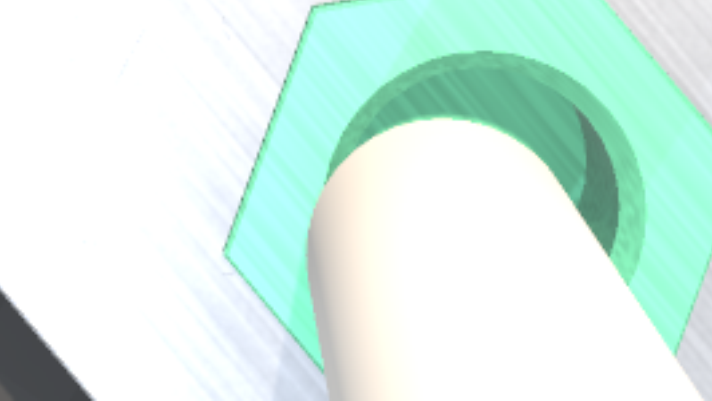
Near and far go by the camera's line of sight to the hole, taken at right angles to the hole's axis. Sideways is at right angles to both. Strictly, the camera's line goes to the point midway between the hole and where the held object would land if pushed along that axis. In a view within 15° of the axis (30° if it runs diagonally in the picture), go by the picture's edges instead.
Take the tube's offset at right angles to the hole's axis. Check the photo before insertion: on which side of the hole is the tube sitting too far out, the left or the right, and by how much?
The left, 5.0 mm
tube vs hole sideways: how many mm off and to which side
5.0 mm, left
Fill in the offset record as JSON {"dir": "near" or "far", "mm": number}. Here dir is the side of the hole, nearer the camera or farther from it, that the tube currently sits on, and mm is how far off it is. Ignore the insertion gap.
{"dir": "far", "mm": 1.8}
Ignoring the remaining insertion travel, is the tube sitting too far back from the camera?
Yes.
